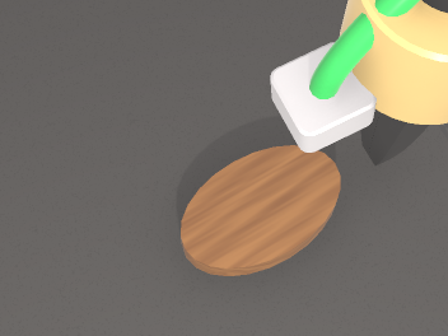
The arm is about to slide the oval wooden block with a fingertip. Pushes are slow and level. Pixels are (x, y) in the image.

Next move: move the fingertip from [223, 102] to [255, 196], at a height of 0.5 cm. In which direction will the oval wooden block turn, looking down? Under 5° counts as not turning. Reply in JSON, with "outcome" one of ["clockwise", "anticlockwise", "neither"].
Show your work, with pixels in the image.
In the image, it goes mostly down.
The center of mass is at [261, 209].
The push's line passes through the center of mass.
Pushing down, through the center of mass, slides it with almost no turn.
Answer: {"outcome": "neither"}
